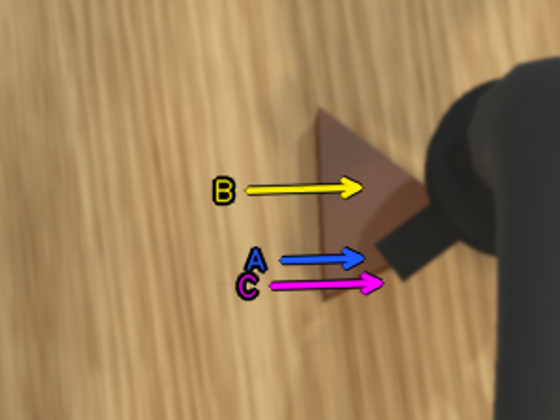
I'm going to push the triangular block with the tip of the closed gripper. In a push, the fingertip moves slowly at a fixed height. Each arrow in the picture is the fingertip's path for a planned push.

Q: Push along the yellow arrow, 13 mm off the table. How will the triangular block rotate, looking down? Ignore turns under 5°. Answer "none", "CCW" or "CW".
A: CW

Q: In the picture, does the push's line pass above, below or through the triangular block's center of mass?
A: Above it

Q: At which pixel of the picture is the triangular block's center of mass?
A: [369, 212]

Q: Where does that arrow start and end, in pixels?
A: From [248, 190] to [358, 187]
